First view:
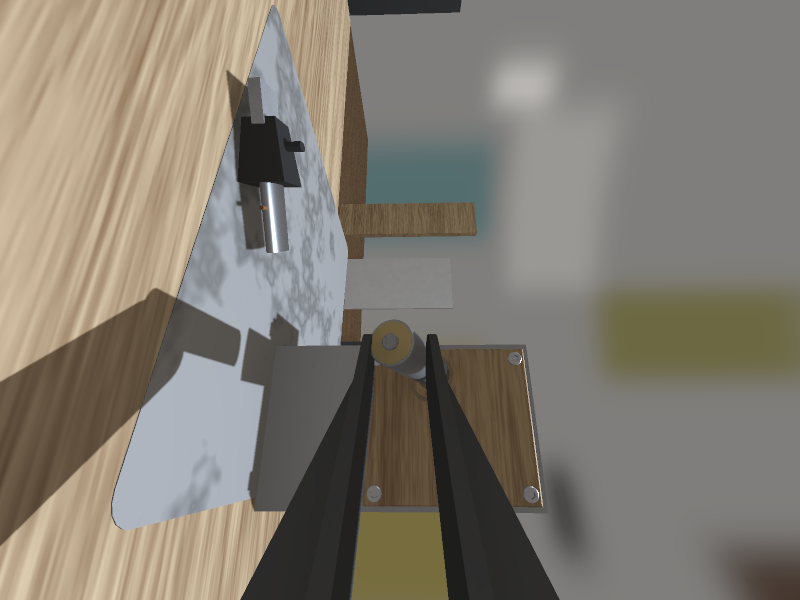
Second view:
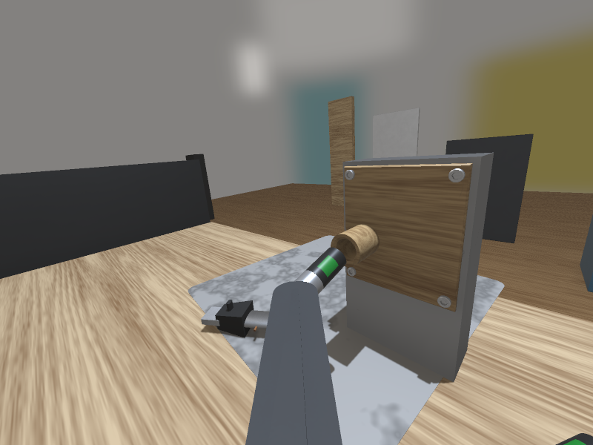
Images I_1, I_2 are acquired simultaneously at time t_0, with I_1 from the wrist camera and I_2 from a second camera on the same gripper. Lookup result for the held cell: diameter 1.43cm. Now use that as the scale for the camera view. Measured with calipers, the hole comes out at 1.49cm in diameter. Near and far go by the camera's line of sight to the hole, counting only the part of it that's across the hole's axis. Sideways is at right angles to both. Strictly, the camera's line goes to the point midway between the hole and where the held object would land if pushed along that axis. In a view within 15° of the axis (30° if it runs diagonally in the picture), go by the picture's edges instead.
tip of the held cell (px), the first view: [431, 369]
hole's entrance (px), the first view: [433, 373]
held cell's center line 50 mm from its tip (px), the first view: [391, 342]
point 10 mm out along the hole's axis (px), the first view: [435, 370]
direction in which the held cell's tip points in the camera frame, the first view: [0.32, 0.35, 0.88]
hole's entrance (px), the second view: [344, 250]
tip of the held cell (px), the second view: [336, 256]
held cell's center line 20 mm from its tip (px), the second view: [316, 277]
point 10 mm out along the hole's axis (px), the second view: [335, 256]
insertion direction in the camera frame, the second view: [0.71, -0.24, 0.66]
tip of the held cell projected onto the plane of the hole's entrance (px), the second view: [343, 252]
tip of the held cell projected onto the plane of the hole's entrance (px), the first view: [430, 371]

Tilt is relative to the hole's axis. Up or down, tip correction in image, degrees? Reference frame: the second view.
Down 13°

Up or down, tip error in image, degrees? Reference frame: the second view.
Up 13°

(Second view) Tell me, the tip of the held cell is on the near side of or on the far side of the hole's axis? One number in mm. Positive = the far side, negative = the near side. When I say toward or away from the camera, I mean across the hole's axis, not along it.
+1.5

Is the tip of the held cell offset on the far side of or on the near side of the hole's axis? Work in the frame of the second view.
far side

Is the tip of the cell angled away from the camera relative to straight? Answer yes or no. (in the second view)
no

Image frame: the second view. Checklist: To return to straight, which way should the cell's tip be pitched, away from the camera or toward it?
The tip should be pitched 11° away from the camera.
